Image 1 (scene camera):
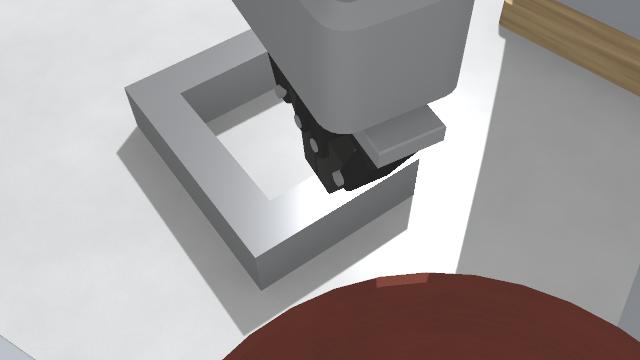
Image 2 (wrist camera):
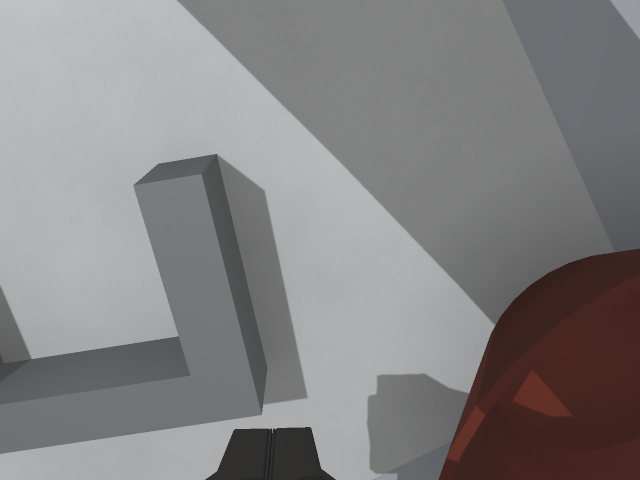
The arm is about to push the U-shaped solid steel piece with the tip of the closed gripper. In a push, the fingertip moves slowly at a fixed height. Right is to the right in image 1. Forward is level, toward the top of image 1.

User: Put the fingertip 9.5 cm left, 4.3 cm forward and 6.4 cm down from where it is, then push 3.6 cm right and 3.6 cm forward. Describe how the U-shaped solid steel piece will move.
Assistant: It slides, and turns clockwise by about 20° (seen from above).
